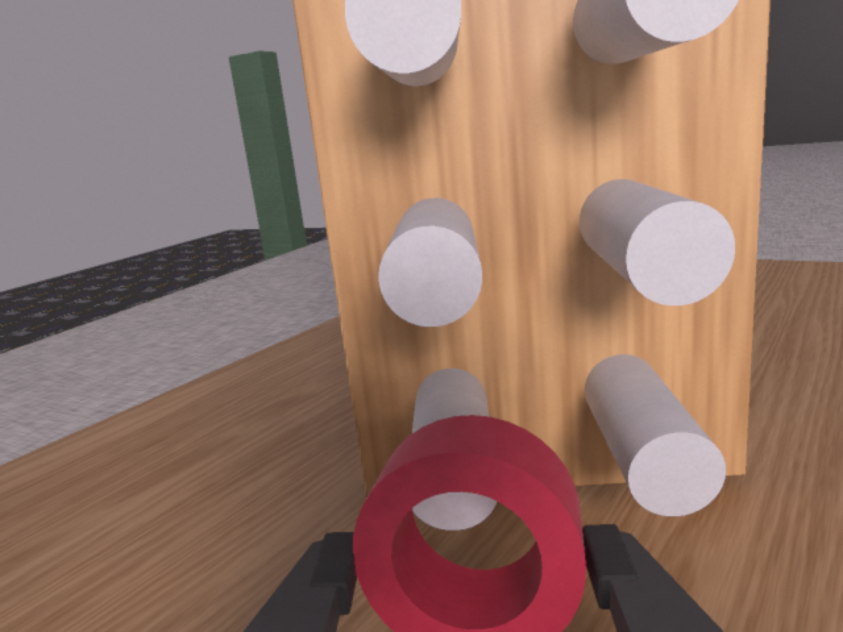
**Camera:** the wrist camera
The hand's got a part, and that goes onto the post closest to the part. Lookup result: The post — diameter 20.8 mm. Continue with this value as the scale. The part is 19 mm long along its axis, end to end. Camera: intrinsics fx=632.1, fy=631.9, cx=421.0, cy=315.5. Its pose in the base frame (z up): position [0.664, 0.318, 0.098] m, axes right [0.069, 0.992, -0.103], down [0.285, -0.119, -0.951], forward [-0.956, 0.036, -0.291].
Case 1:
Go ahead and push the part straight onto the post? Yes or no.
No. Tilt the part's back end 8° to the right and 6° further from the camera, pivoting on its leading end. Shift the part 5 mm to the left. Then guide it straight on.
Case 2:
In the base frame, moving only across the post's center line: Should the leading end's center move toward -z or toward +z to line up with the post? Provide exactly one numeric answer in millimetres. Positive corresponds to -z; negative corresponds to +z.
0
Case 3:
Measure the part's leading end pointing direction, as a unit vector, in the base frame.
[-0.96, 0.25, -0.11]
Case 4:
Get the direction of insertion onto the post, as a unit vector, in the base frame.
[-0.99, 0.11, 0.00]
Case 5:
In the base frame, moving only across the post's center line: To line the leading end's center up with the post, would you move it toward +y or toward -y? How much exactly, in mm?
5 mm -y
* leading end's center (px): (476, 510)
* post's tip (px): (452, 490)
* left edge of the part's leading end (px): (379, 505)
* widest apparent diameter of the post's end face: 93 px
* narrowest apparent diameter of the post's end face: 81 px
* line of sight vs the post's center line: 33°
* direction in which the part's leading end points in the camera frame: [0.19, -0.20, 0.96]
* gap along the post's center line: 9 mm
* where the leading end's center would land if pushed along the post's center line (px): (474, 487)
